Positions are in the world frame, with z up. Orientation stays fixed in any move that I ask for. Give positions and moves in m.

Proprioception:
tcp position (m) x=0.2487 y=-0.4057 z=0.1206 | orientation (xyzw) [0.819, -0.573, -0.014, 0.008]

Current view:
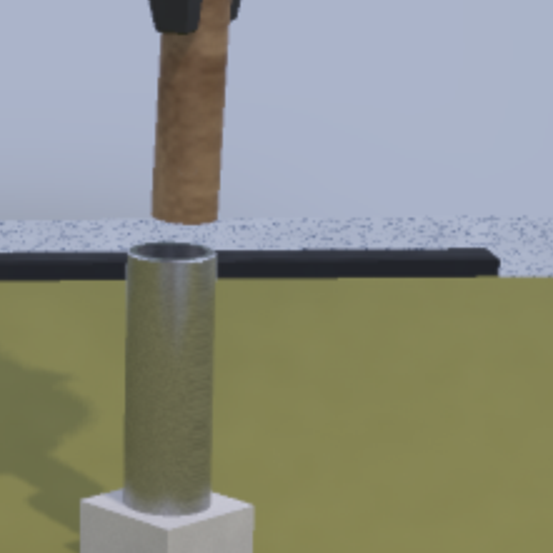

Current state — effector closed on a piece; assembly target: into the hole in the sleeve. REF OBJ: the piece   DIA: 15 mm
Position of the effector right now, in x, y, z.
x=0.2487 y=-0.4057 z=0.1206
